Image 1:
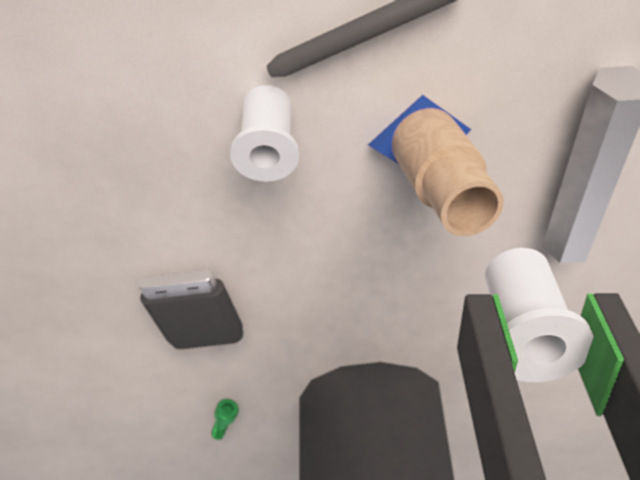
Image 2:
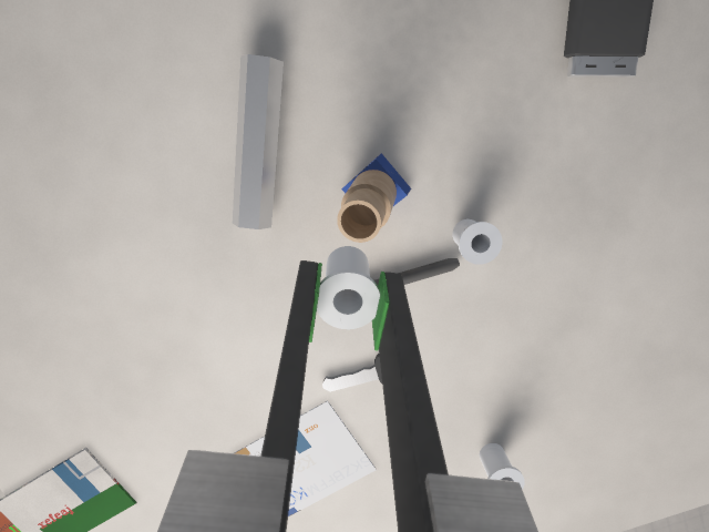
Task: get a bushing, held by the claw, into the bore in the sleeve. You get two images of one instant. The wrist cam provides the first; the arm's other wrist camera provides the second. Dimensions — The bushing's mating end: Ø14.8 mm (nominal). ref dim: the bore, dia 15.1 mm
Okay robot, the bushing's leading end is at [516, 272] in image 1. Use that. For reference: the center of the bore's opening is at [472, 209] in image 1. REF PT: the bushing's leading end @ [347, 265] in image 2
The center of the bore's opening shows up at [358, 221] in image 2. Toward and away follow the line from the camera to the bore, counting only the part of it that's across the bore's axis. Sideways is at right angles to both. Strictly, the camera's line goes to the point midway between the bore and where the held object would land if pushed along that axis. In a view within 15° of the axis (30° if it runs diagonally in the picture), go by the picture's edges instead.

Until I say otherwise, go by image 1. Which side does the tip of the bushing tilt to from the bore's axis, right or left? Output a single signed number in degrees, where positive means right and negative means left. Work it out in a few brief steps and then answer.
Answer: Tip at [516, 272]
20 mm back along its center line: [538, 334]
If it were straight, that would be at [557, 331]
The difference has a component of 16.8 px left
At about 4.83 px/mm, that's 16.8 / 4.83 = 3.5 mm
Its tail end leans asin(3.5 / 20) = 10° that way, so its tip points right
=> 10
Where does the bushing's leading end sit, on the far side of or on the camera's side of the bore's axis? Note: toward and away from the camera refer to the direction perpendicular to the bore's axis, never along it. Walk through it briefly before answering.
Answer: Image 1: tip at [516, 272], bore at [472, 209]
Image 2: tip at [347, 265], bore at [358, 221]
Let g be the gap along the axis, d the offset away from image 1's camera, and s the offset to the right in image 1
s ≈ 0.1 mm
In image 1 it looks 18.1 mm out along the axis: 0.66 g + 0.75 d = 18.1
In image 2 it looks 15.3 mm out along the axis: 0.38 g - 0.6 d + 0.7 s = 15.3
Solving: g = 32.7 mm, d = -4.7 mm
=> Camera's side
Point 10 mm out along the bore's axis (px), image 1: [486, 230]
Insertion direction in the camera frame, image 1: [-0.19, -0.58, 0.79]
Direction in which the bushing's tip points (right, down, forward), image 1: [0.01, -0.61, 0.79]
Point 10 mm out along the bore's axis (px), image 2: [354, 230]
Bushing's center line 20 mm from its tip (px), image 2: [347, 294]
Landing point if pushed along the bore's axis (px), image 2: [363, 231]
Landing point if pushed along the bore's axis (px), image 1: [465, 199]
